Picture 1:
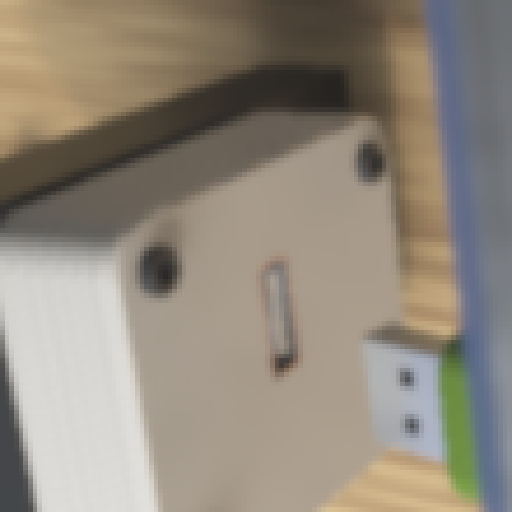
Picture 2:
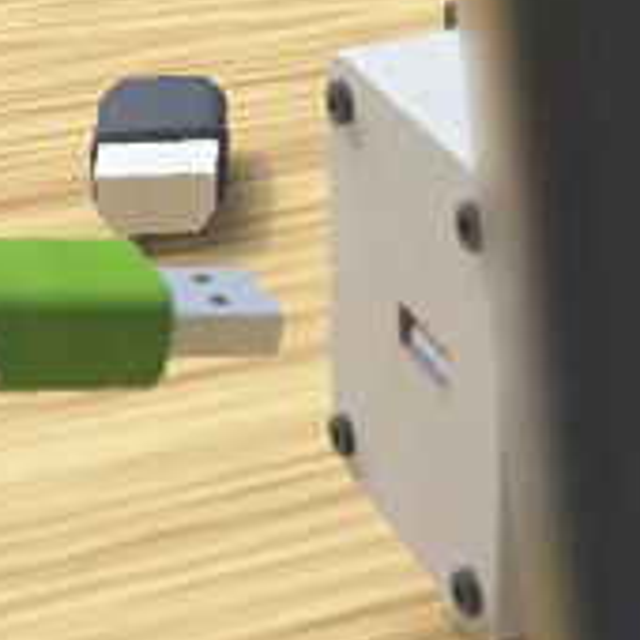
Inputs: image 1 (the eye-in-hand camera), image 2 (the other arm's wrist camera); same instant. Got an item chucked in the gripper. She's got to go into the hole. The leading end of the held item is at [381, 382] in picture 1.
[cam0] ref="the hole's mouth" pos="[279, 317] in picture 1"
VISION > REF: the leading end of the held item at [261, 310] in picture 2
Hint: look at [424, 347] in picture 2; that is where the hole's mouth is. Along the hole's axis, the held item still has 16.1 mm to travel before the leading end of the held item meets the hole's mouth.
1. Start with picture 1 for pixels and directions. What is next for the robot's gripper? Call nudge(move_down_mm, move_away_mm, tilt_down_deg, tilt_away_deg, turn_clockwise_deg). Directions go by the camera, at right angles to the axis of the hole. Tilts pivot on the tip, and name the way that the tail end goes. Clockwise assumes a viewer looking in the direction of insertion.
nudge(-5.8, 4.7, -6, 11, 2)

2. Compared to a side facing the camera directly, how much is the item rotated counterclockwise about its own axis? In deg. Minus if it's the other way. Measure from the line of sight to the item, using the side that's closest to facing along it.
+33

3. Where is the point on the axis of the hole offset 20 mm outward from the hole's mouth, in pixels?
[442, 332]

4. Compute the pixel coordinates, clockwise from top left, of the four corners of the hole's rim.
[260, 271], [285, 257], [298, 361], [274, 377]

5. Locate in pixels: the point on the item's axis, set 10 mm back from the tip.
[457, 402]

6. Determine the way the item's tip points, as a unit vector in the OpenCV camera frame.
[-0.83, -0.16, 0.54]

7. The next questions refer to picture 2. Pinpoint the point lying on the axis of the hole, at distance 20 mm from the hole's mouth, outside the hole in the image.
[237, 395]

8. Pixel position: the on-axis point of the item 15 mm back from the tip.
[112, 312]

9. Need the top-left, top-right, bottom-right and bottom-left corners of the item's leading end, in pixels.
[245, 265], [287, 314], [278, 357], [237, 307]

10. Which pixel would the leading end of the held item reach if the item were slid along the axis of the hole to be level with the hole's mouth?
[410, 275]

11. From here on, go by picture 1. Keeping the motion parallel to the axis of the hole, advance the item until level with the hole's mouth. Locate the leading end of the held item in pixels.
[249, 367]
